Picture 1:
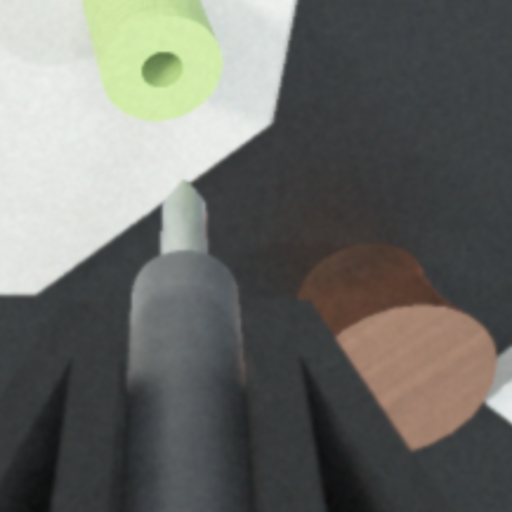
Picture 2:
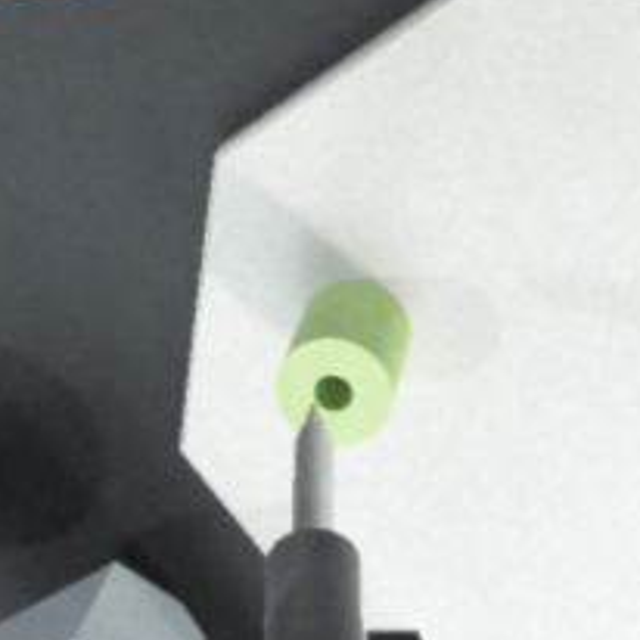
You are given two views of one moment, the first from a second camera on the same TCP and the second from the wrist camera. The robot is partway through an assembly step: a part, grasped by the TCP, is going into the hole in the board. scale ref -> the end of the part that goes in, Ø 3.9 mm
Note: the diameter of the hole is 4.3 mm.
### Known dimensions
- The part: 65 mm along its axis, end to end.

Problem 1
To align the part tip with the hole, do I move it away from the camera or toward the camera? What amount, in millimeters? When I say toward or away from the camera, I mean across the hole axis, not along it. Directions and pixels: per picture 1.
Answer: Toward, 5 mm
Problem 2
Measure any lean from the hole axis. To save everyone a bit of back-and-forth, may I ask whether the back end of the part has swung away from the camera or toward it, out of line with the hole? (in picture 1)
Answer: Toward
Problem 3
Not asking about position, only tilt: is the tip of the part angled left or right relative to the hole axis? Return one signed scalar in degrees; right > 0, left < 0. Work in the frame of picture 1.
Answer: +7
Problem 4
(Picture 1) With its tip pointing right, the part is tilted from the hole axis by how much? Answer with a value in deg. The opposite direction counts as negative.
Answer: +7
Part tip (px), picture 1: (183, 181)
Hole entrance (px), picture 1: (162, 69)
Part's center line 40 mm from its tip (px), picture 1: (186, 430)
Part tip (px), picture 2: (313, 405)
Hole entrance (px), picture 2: (333, 393)
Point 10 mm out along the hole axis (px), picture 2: (316, 439)
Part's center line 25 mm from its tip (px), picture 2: (313, 587)
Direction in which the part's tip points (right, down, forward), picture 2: [0.00, -0.74, 0.68]
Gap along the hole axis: 12 mm
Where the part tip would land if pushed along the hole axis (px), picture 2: (334, 350)
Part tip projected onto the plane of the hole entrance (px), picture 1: (161, 111)
